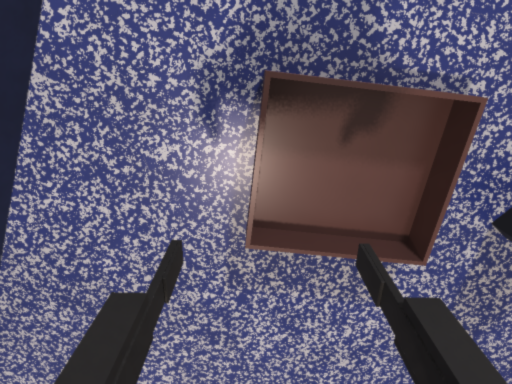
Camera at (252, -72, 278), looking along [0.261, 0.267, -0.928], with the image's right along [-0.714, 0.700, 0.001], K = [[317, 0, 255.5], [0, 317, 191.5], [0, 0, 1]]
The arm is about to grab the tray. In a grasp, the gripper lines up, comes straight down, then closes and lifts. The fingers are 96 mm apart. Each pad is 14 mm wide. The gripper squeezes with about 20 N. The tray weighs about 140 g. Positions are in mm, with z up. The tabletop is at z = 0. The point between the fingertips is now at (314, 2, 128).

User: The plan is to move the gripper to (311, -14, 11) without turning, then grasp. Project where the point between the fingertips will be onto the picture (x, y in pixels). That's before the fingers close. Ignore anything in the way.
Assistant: (254, 165)

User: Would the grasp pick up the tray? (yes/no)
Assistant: yes

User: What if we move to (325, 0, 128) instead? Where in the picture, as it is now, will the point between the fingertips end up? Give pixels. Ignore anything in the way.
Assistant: (253, 263)

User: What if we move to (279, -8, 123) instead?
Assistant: (304, 196)

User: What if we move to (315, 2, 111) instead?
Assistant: (267, 238)

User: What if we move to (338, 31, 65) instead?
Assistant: (270, 249)
